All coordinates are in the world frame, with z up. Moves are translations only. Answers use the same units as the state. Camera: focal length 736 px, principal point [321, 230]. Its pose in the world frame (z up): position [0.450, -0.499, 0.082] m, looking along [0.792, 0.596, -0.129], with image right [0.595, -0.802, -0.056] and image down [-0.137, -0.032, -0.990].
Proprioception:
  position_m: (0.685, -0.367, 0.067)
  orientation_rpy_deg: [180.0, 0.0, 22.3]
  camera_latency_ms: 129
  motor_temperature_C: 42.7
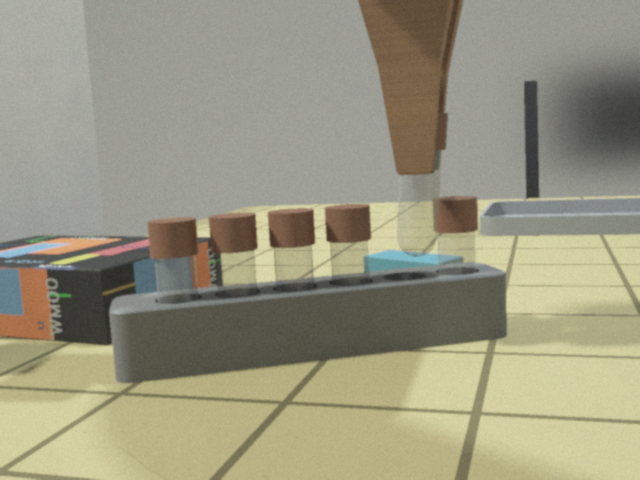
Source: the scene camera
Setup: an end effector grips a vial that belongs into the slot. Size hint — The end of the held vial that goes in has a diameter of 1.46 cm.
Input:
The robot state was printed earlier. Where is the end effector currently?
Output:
(0.685, -0.367, 0.067)
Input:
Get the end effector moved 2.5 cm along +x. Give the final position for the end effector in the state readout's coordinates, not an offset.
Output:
(0.710, -0.367, 0.067)
